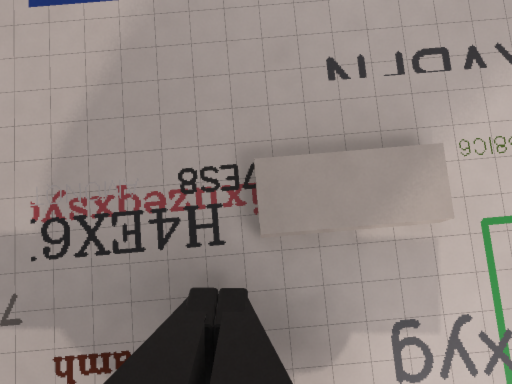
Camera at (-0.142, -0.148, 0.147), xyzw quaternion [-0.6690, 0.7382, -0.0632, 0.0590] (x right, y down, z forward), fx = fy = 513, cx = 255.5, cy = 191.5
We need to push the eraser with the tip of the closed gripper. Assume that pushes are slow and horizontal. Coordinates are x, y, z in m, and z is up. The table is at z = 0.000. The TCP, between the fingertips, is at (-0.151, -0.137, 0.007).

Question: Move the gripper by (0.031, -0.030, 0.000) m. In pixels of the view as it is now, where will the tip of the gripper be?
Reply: (317, 196)

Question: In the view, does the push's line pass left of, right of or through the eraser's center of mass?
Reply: Left of it

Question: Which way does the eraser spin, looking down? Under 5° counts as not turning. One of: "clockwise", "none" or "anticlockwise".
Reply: clockwise
